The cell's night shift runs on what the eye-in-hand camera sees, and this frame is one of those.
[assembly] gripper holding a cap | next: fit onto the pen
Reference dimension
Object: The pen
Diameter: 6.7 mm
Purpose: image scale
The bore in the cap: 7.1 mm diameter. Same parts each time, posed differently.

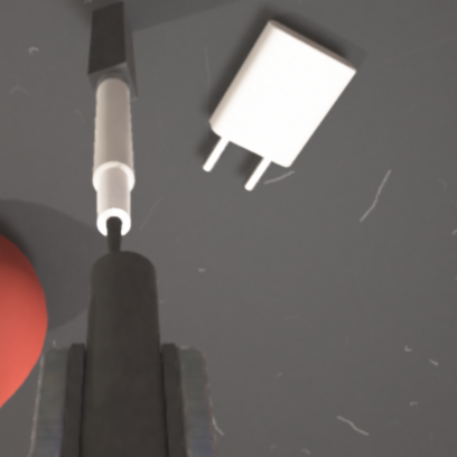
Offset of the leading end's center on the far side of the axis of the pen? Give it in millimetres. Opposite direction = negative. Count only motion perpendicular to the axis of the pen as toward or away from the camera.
0.0
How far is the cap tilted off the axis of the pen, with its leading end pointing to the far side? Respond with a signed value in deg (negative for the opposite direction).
-5

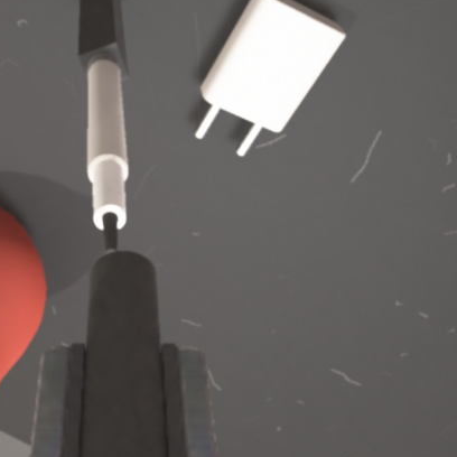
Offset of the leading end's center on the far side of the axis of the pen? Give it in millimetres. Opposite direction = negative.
-3.3
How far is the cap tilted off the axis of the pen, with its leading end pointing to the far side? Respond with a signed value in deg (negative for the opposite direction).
-1

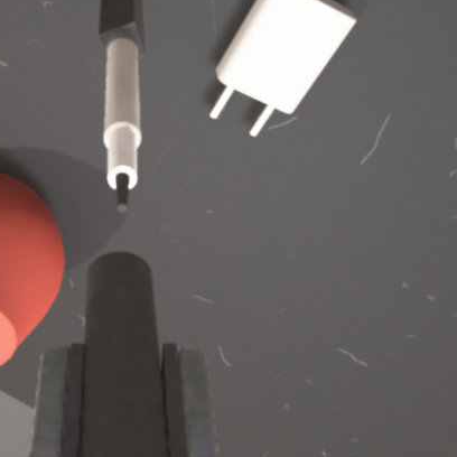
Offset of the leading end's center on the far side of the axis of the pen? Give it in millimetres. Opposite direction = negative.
-5.1
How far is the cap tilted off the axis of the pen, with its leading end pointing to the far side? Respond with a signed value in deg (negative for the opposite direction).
1
